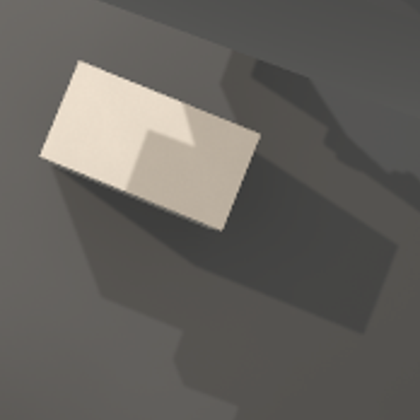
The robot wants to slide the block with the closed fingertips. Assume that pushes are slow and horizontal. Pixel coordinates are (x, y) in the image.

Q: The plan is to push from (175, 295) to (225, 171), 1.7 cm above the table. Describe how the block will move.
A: It slides, and turns counterclockwise by about 40° (seen from above).
